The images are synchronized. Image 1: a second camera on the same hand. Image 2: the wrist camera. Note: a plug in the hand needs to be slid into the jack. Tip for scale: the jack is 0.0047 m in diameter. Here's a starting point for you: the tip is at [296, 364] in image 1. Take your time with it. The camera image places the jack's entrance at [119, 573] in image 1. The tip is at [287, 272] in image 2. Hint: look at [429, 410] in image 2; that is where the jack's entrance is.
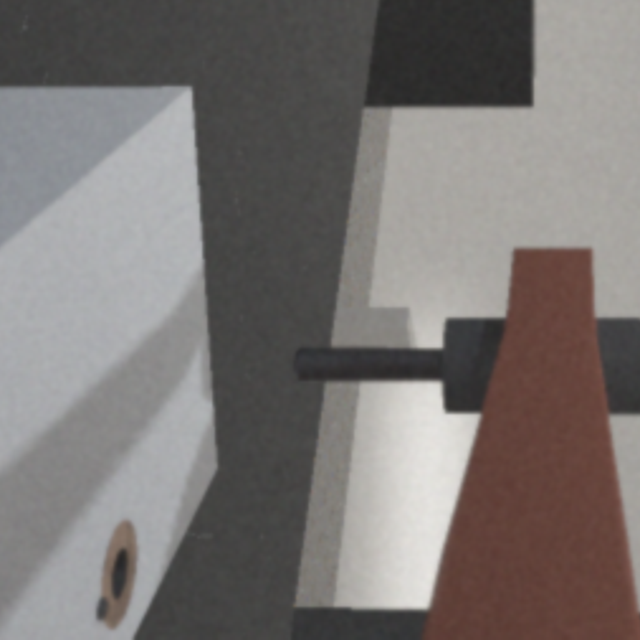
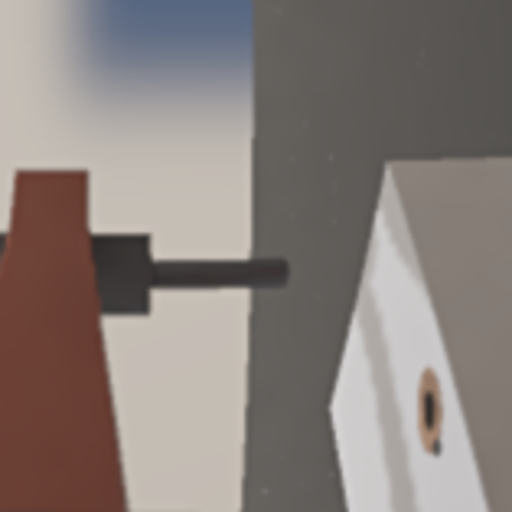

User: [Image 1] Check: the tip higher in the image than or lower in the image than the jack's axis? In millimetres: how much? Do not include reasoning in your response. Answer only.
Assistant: higher, 21 mm
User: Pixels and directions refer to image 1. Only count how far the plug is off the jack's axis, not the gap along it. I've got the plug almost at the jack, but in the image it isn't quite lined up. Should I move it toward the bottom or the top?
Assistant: bottom
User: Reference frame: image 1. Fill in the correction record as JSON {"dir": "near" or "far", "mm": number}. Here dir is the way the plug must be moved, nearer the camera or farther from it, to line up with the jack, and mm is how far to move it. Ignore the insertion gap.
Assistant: {"dir": "near", "mm": 22}
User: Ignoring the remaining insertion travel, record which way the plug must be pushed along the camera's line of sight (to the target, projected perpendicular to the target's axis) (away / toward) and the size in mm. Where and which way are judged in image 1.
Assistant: Toward, 22 mm
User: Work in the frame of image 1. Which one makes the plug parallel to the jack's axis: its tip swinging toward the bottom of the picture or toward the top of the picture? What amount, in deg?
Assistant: 0°
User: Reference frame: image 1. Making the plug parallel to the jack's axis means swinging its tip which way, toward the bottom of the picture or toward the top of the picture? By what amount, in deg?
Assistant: 0°
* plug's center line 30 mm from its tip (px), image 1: [546, 365]
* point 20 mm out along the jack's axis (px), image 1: [322, 576]
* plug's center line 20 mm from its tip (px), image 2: [134, 275]
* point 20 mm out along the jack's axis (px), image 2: [250, 419]
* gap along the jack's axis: 12 mm
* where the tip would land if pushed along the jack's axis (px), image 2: [372, 269]
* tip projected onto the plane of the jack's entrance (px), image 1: [201, 363]
